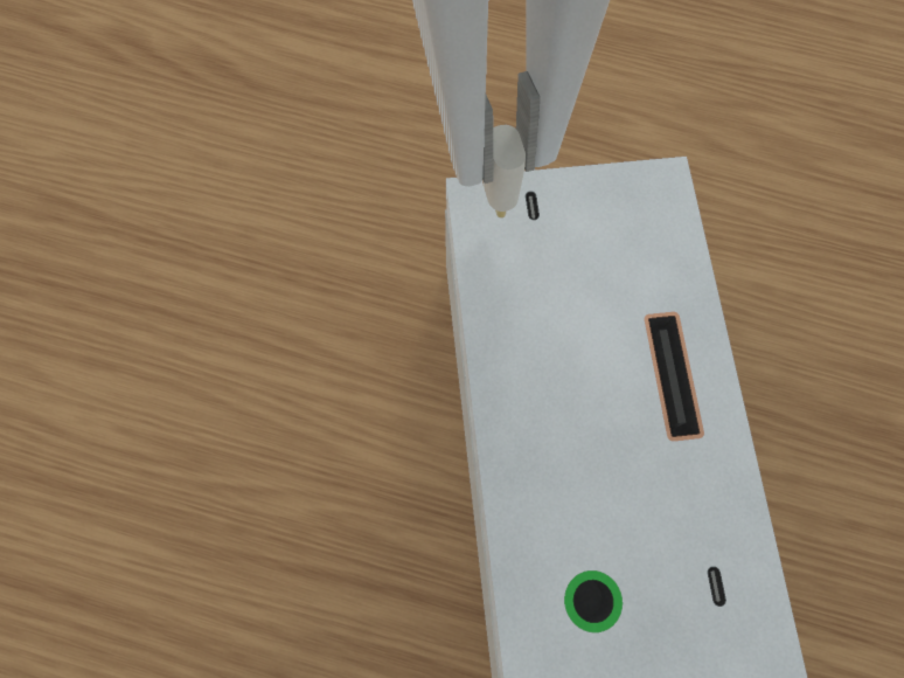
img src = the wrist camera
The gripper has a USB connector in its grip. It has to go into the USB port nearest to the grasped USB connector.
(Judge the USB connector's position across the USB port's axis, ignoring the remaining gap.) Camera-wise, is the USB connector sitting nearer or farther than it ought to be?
nearer
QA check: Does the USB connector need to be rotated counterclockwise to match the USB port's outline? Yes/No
No
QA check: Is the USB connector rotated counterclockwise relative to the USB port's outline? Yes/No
Yes
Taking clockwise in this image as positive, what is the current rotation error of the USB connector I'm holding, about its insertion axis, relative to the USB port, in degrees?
-8°
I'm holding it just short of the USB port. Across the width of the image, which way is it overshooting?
To the left.
